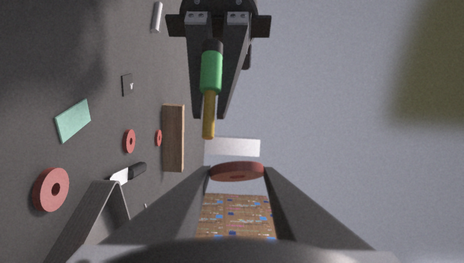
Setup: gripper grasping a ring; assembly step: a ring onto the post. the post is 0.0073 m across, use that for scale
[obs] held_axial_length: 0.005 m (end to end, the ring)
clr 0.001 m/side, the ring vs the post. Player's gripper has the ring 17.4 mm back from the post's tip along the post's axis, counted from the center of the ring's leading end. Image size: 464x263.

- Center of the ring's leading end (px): (236, 167)
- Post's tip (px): (207, 138)
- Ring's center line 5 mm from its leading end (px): (237, 176)
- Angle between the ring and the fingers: 56.5°
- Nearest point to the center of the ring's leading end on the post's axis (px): (206, 167)
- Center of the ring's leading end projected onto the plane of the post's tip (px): (236, 138)
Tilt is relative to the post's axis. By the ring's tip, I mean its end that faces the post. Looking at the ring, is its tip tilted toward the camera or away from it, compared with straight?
away
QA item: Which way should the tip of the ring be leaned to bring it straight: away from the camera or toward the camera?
The tip should be leaned 3.3° toward the camera.
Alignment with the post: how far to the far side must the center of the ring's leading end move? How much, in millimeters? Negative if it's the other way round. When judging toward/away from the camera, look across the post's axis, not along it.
2
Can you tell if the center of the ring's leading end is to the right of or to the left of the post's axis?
Right
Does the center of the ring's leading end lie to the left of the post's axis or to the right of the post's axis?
Right
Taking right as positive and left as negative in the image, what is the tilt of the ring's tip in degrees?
-4.8°
